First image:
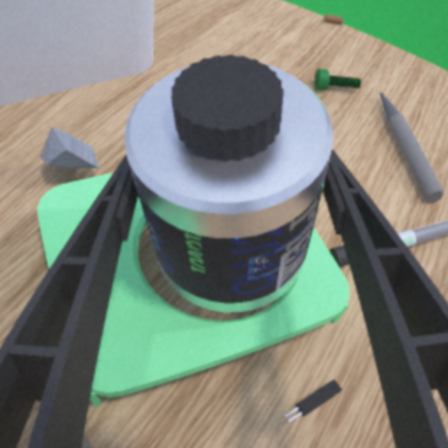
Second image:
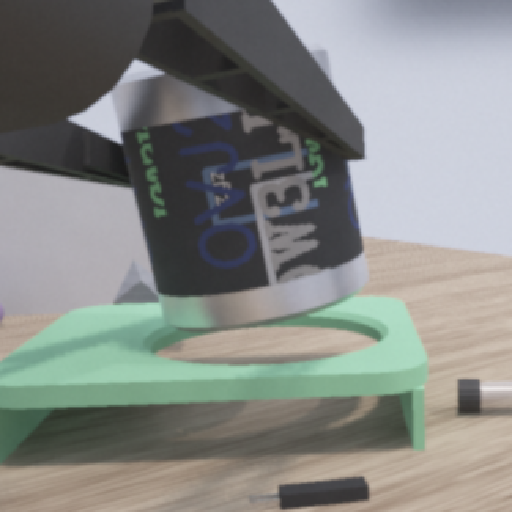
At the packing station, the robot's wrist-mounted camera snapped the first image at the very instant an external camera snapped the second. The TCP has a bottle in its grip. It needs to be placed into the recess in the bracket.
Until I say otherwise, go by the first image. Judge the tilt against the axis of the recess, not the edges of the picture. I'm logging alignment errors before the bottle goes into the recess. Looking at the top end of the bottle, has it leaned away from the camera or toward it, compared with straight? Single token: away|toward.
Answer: toward
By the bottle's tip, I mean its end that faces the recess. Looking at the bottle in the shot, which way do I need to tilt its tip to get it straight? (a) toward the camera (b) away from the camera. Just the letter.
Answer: a
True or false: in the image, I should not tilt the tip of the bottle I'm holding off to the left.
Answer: False
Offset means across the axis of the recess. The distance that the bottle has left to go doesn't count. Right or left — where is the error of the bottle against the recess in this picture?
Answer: Right
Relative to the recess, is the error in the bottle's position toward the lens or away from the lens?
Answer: Toward the lens
